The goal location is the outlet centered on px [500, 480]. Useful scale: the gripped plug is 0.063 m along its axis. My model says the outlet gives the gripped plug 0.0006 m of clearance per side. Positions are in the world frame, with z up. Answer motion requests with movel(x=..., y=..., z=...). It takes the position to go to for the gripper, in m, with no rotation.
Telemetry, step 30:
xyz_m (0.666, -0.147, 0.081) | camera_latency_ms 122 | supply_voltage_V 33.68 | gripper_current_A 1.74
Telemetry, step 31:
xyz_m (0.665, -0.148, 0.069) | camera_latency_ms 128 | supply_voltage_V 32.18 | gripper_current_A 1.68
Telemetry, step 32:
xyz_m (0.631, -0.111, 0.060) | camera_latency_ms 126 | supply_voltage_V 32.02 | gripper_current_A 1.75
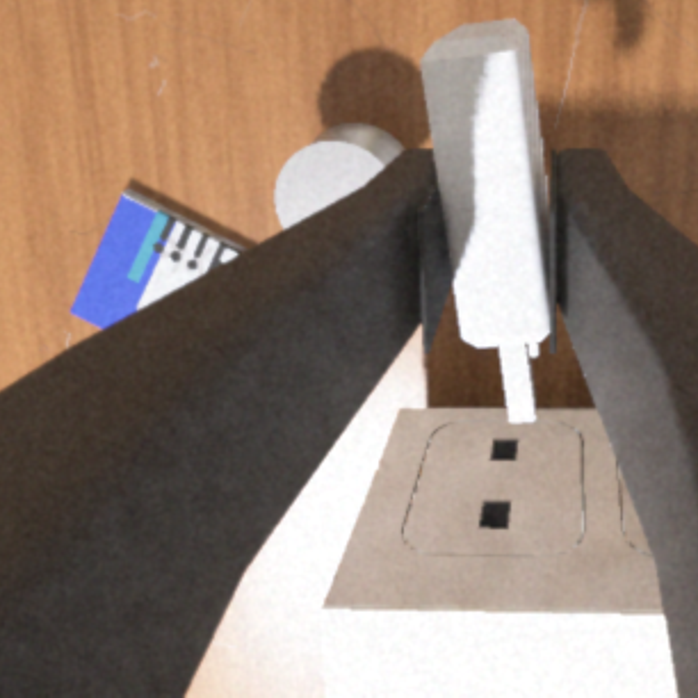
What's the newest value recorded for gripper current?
1.75 A
